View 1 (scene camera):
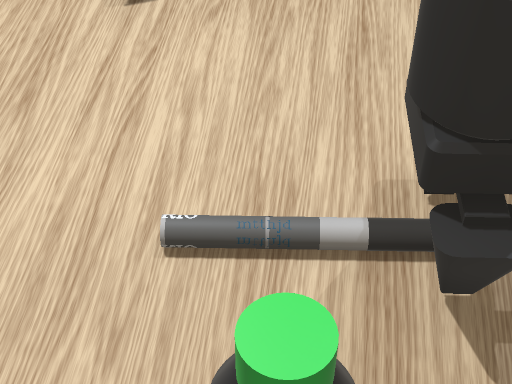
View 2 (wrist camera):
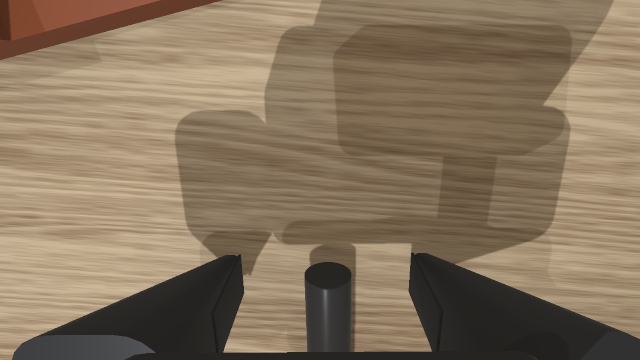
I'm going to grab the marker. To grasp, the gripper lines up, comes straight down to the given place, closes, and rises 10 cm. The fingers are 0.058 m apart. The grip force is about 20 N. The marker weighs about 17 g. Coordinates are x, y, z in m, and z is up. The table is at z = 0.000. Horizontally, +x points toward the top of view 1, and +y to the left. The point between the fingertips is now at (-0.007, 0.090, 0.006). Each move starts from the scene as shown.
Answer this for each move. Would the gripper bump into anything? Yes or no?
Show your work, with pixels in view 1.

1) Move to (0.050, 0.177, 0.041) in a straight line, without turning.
Path of the gripper's tip: (446, 236) to (268, 107)
Height above the table: 0.006 m to 0.041 m
Nothing is in the way.
Answer: No

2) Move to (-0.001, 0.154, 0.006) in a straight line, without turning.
Path of the gripper's tip: (446, 236) to (314, 227)
Height above the table: 0.006 m to 0.006 m
Nothing is in the way.
Answer: No
